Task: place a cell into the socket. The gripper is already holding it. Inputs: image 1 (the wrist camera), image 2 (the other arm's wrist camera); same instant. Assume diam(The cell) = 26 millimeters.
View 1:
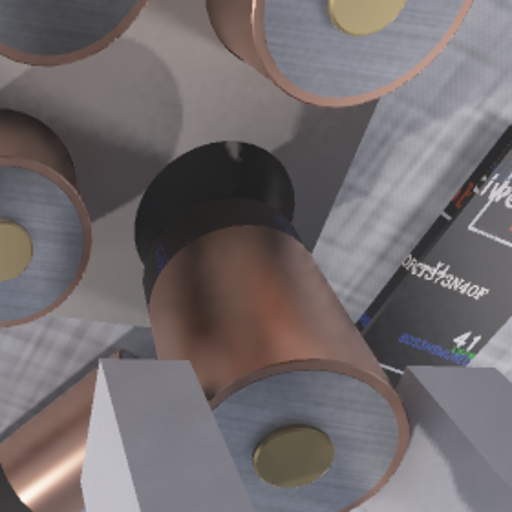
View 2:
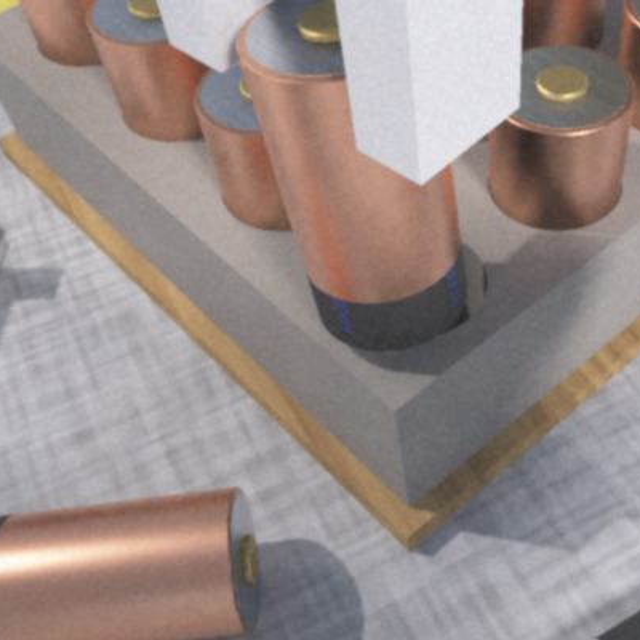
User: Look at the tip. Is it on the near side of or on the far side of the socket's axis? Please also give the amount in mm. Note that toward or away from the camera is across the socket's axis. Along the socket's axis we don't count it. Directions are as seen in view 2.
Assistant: near side, 6.4 mm

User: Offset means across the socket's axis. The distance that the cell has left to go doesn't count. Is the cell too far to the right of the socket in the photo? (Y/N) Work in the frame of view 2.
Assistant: N

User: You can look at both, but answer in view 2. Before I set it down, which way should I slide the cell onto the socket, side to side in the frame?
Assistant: Right

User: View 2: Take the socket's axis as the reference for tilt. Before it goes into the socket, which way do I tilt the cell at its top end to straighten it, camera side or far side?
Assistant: Camera side

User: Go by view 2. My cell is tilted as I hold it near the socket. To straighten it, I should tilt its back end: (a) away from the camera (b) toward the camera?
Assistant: b

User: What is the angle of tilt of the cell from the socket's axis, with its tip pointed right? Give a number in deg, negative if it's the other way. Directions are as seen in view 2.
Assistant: +4

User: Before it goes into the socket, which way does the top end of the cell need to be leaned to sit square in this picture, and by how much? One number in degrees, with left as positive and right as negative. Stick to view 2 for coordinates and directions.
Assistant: -4°

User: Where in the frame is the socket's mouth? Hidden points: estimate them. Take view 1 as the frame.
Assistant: (213, 221)

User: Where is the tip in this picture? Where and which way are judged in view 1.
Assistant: (220, 271)

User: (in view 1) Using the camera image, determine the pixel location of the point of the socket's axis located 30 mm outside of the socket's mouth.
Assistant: (268, 305)

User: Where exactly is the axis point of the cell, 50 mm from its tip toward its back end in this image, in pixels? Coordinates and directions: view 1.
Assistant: (291, 453)

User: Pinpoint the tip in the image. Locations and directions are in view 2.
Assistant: (392, 297)

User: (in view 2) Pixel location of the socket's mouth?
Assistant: (414, 282)

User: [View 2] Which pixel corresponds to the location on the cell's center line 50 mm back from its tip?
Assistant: (333, 25)

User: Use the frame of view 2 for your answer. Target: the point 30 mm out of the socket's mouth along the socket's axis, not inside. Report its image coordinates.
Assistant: (401, 149)

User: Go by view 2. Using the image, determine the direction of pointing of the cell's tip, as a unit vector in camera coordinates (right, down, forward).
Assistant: [0.09, 0.64, 0.77]

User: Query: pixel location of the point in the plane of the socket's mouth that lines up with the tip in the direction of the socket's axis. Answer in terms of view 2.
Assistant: (394, 311)

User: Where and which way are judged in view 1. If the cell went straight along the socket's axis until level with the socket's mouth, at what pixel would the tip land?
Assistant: (215, 262)
